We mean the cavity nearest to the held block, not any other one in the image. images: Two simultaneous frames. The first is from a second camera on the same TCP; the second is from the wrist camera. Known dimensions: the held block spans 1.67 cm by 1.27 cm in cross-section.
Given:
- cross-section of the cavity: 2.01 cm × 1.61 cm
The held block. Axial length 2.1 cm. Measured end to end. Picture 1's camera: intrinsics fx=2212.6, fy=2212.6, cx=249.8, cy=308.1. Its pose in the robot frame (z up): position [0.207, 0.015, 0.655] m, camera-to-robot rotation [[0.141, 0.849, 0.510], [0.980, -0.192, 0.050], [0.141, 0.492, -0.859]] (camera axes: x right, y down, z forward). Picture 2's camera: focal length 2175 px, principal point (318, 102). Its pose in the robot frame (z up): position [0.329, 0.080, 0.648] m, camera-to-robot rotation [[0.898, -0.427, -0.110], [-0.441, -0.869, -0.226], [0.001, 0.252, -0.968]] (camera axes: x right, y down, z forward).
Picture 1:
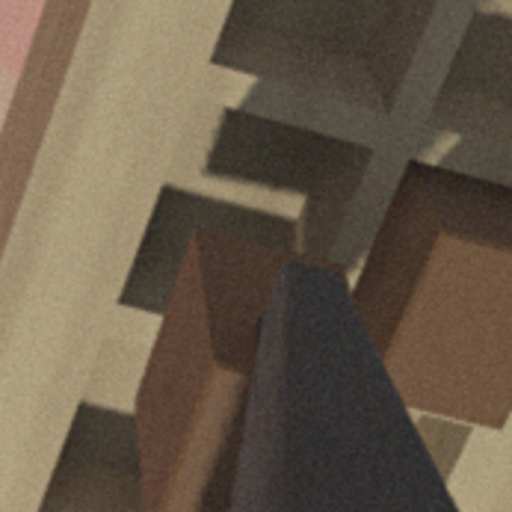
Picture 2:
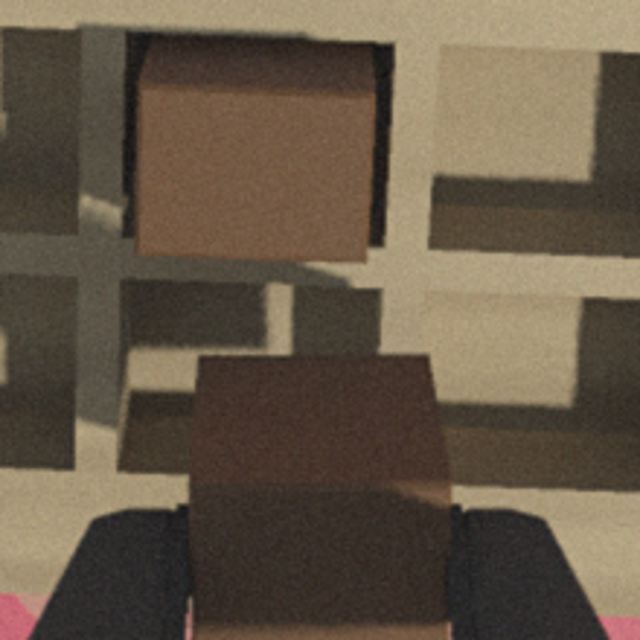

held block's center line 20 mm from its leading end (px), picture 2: (319, 568)
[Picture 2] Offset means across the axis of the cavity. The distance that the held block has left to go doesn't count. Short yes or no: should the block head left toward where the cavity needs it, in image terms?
Yes
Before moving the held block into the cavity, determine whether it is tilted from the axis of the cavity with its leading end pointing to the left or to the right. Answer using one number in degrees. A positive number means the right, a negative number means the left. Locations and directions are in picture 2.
-1
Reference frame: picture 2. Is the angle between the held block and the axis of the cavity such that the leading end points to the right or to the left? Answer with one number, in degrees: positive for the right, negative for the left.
-1
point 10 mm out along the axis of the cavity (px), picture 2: (244, 433)
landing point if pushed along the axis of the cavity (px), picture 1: (223, 277)
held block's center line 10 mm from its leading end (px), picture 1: (248, 395)
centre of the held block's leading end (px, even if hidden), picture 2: (313, 432)
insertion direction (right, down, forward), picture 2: [0.00, -0.25, 0.97]
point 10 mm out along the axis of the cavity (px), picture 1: (261, 284)
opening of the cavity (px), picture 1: (244, 227)
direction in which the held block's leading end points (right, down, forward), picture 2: [-0.02, -0.29, 0.96]
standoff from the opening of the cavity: 9.1 mm
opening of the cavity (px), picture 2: (248, 381)
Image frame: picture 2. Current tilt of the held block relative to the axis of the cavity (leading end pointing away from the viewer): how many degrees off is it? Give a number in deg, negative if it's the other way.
-2
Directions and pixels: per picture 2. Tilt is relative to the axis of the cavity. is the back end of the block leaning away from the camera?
yes
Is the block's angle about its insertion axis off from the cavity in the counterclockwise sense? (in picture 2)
Yes.
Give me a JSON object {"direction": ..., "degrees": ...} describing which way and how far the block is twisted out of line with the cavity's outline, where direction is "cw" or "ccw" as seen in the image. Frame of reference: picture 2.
{"direction": "ccw", "degrees": 2}
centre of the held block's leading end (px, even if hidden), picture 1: (237, 330)
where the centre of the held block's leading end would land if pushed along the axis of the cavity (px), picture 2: (313, 385)
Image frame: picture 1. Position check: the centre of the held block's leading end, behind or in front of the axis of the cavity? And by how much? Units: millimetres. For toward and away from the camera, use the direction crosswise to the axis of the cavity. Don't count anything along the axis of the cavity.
behind, 4.1 mm
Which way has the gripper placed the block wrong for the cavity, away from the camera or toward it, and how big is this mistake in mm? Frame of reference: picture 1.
Away from the camera, 4.1 mm.
